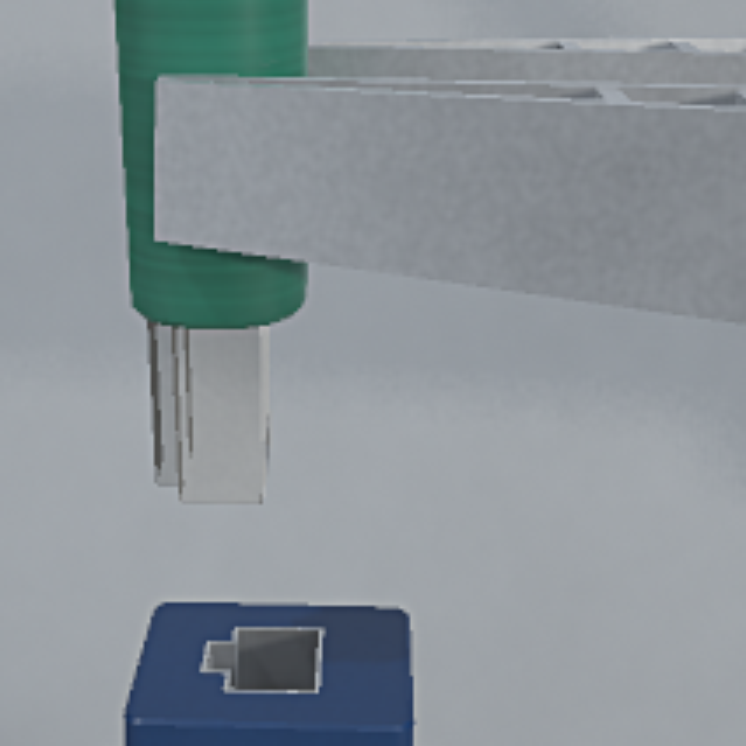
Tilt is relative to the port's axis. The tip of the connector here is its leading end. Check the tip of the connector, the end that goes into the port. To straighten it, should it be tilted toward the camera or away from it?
Toward the camera

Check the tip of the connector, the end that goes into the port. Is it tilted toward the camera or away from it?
Away from it

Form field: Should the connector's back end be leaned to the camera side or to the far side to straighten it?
The back end should be leaned 3° to the far side.

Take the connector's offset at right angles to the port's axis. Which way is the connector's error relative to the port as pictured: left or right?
Left
